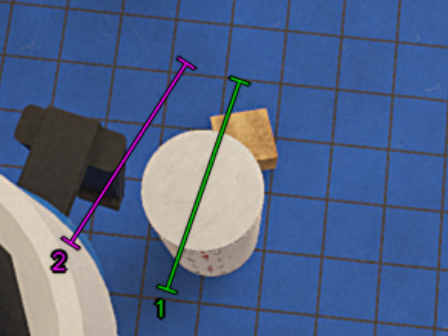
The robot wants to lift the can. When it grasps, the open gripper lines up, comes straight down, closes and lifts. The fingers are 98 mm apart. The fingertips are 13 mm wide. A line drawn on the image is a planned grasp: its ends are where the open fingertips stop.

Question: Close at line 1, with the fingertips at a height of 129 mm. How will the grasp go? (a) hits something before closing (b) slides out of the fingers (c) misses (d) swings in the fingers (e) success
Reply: e
